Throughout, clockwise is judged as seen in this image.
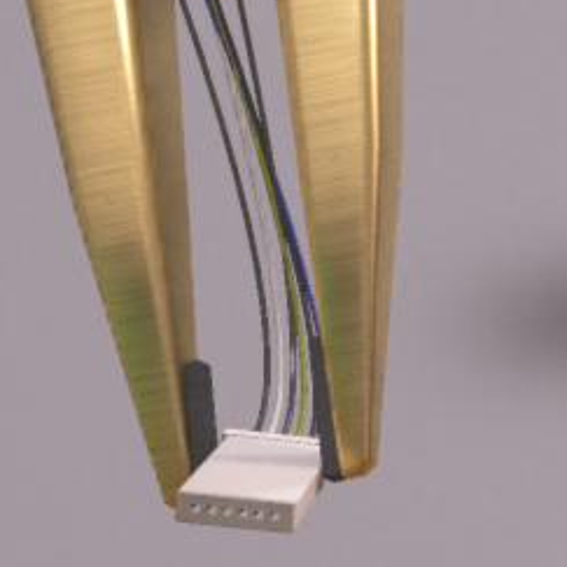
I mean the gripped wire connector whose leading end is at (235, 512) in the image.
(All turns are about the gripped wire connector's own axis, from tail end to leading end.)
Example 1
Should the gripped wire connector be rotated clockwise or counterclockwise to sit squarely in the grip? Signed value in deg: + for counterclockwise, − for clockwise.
19
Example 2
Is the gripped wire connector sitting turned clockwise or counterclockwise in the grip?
Clockwise
